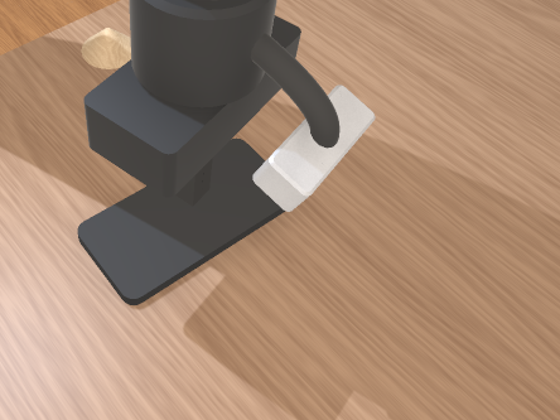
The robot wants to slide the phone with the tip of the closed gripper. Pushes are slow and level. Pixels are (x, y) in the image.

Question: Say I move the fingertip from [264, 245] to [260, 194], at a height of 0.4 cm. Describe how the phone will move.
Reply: It slides, and turns counterclockwise by about 20° (seen from above).
